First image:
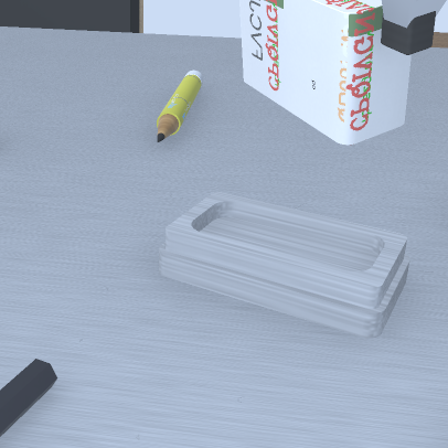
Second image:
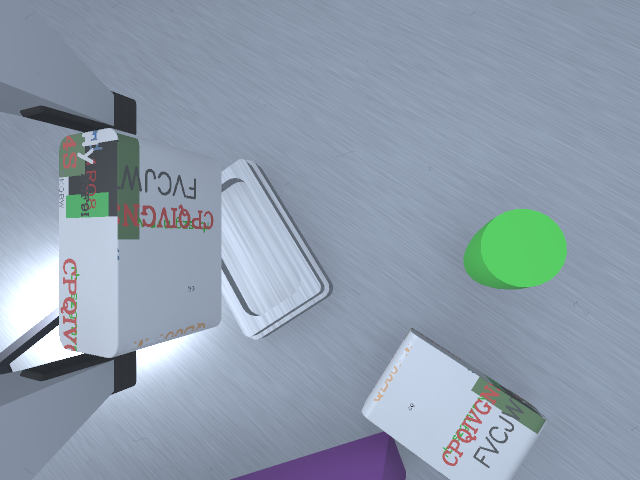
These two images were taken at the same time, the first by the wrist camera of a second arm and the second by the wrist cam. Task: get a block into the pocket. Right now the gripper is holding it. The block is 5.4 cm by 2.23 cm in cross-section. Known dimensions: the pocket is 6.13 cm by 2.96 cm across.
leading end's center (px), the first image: (317, 99)
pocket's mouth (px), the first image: (285, 232)
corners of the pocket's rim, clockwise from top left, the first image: (183, 227), (222, 198), (389, 237), (366, 276)
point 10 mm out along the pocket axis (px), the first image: (288, 205)
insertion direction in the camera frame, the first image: [-0.02, 0.92, 0.39]
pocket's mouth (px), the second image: (244, 244)
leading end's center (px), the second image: (194, 242)
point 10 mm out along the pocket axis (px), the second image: (234, 242)
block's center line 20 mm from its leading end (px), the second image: (143, 242)
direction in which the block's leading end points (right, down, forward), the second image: [0.43, 0.00, 0.90]
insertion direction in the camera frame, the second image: [0.23, 0.13, 0.96]
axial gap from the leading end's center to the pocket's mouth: 46.2 mm
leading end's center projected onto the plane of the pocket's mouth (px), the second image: (251, 255)
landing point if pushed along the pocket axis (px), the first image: (302, 236)

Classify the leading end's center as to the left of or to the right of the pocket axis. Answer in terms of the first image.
right

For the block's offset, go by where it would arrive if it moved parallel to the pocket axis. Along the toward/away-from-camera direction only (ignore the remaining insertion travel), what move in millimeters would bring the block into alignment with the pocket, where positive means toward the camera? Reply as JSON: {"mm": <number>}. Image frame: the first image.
{"mm": -1.3}

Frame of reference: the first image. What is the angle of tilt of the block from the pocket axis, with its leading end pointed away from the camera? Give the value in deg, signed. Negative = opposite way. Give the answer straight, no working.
+13

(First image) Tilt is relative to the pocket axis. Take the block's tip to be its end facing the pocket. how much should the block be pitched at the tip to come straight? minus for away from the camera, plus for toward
+13°

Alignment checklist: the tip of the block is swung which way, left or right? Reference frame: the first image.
right

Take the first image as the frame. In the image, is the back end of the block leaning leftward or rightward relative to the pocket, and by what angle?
Leftward, 5°

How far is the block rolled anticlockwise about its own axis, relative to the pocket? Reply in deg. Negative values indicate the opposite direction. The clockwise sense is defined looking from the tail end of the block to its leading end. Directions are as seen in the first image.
-35

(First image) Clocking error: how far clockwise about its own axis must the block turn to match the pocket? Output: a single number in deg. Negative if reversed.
-35
